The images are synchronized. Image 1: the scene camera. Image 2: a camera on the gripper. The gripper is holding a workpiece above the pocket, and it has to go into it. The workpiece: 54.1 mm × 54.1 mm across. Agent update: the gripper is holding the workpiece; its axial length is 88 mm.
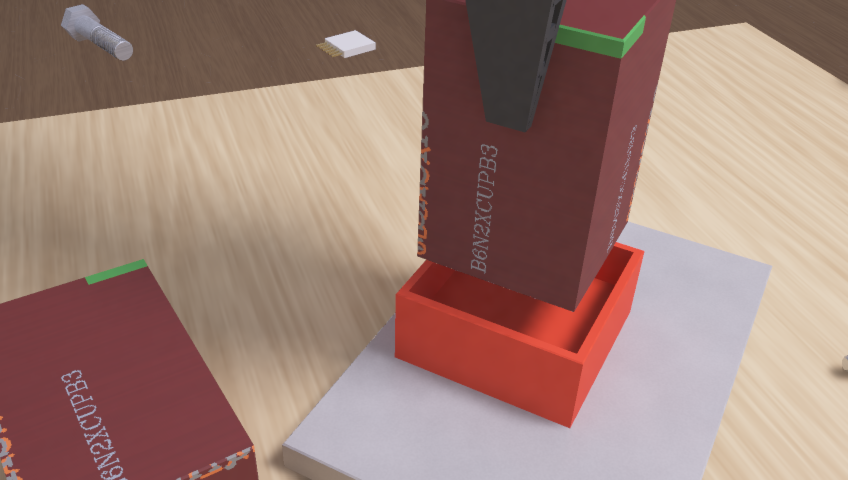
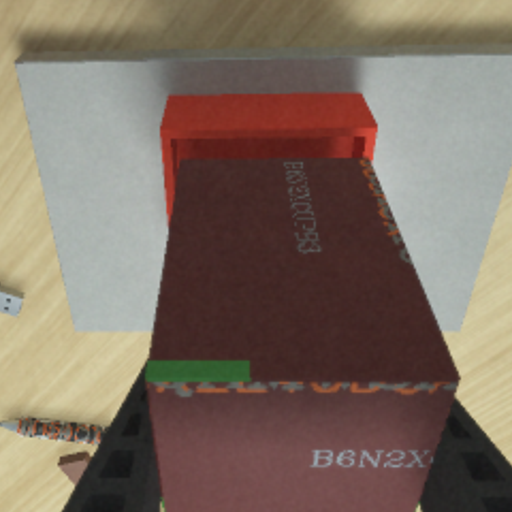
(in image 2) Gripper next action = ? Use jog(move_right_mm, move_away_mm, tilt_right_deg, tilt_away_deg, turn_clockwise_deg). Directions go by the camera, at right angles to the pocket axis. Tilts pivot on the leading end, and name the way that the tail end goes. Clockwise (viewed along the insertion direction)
jog(-1.4, 1.5, 0, 0, 0)
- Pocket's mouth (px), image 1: x=525, y=270
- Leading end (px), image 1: x=525, y=240
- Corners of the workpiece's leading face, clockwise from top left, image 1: x=486, y=179, x=627, y=223, x=573, y=313, x=417, y=257
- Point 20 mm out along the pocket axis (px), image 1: x=531, y=223
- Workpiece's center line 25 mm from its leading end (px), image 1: x=534, y=177
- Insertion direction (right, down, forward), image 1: [-0.04, 0.80, 0.60]
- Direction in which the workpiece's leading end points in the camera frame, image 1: [-0.04, 0.80, 0.60]
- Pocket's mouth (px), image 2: x=265, y=222
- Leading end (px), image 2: x=270, y=237
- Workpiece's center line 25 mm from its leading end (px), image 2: x=274, y=284
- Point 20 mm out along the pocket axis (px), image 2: x=267, y=255
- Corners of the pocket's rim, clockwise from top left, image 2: x=170, y=138, x=366, y=136, x=344, y=292, x=181, y=292
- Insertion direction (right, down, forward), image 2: [0.03, -0.62, 0.79]
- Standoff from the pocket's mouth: 11.9 mm
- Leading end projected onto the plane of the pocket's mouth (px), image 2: x=268, y=217
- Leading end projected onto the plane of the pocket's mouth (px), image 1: x=522, y=267
